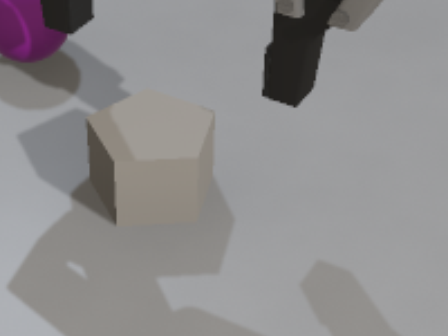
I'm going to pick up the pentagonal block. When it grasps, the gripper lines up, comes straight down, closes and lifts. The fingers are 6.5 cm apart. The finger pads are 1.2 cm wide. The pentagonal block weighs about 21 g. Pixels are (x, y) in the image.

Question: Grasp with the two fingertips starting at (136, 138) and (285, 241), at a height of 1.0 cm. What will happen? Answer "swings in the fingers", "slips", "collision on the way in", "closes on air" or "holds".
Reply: collision on the way in
